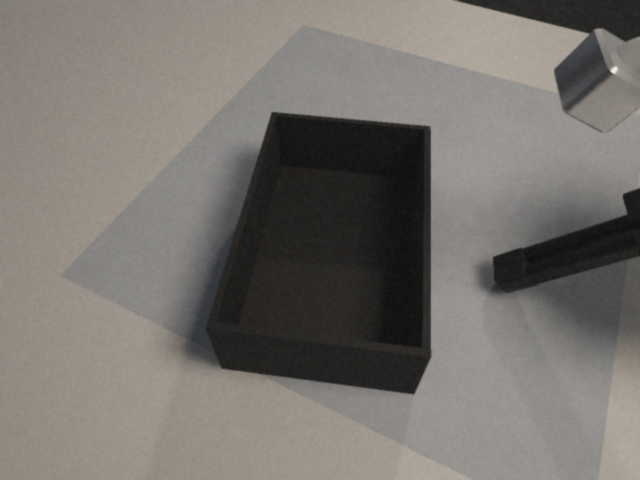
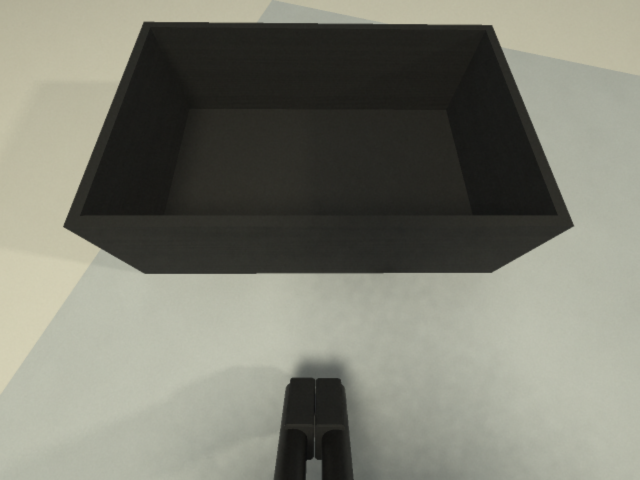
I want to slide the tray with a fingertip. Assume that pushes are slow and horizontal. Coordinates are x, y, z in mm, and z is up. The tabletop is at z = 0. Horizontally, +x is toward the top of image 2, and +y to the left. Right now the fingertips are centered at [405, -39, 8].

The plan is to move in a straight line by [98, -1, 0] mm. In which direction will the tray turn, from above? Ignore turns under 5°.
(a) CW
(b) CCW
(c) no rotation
c
